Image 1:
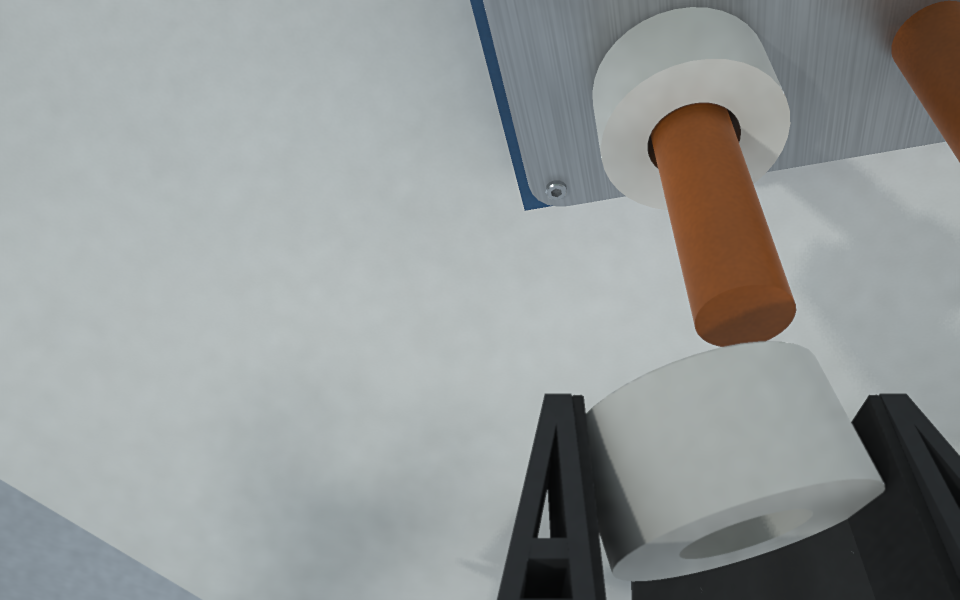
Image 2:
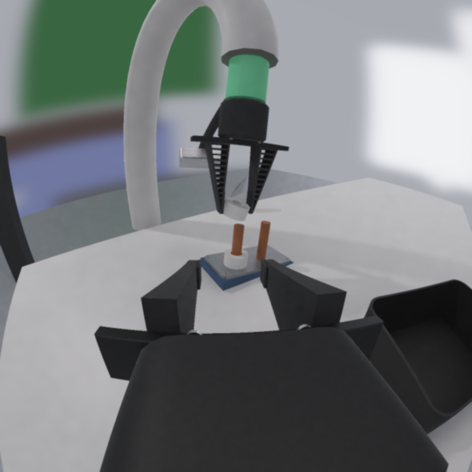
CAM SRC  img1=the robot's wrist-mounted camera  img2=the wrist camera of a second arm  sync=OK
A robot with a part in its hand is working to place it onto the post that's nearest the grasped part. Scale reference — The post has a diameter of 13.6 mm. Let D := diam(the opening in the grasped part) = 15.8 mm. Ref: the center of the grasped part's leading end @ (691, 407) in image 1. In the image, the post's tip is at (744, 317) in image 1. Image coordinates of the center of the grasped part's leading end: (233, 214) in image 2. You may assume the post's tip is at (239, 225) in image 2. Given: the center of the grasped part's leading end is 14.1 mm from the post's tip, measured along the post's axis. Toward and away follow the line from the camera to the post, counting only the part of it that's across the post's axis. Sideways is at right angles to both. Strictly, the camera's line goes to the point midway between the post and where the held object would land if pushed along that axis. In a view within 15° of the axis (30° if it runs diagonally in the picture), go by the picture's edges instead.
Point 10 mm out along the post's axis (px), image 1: (762, 377)
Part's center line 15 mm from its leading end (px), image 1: (739, 522)
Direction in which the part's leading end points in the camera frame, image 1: [-0.23, -0.82, 0.53]
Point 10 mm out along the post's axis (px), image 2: (239, 217)
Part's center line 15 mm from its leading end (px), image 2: (237, 204)
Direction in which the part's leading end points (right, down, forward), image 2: [-0.35, 0.85, 0.40]
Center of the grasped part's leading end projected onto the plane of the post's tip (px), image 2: (232, 225)
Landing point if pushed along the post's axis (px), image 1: (673, 321)
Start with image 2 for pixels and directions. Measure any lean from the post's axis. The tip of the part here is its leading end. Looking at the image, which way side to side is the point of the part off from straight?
Left
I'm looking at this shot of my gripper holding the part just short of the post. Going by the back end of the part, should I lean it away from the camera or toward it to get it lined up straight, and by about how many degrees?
Away from the camera, 3°
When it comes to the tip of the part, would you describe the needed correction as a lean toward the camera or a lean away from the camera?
Toward
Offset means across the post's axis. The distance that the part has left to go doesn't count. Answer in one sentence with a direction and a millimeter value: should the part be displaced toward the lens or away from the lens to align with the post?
It should be displaced 4.1 mm away from the lens.
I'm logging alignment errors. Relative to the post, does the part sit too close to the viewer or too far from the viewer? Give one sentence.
It sits too close to the viewer.
